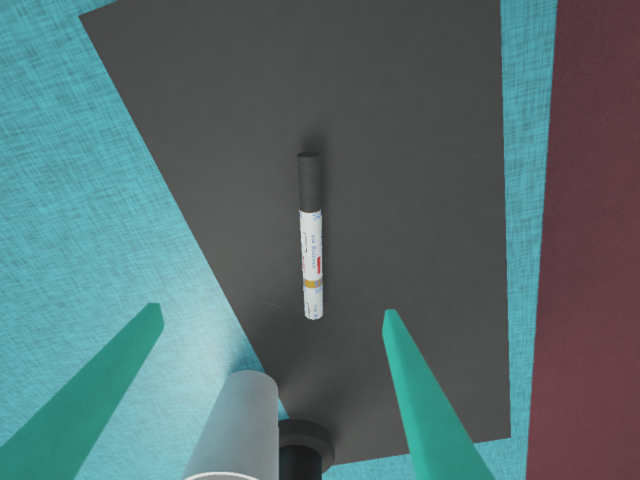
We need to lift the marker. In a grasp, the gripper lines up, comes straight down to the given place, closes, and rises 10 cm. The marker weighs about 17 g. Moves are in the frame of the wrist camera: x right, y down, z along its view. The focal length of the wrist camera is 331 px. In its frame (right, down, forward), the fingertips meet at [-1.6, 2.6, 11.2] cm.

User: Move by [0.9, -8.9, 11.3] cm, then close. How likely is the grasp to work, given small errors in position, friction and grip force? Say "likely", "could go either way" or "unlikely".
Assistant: could go either way

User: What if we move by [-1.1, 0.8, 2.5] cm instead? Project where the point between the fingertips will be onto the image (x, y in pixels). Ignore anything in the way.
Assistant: [254, 323]

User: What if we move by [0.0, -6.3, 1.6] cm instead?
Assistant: [279, 145]

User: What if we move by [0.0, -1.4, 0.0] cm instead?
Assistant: [273, 275]

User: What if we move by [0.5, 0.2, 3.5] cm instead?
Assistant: [295, 303]

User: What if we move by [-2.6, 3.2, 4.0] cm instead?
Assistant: [228, 367]

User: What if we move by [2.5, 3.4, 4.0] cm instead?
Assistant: [340, 369]

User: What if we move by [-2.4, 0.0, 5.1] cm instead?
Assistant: [239, 293]

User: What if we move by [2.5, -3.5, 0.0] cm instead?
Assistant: [347, 214]
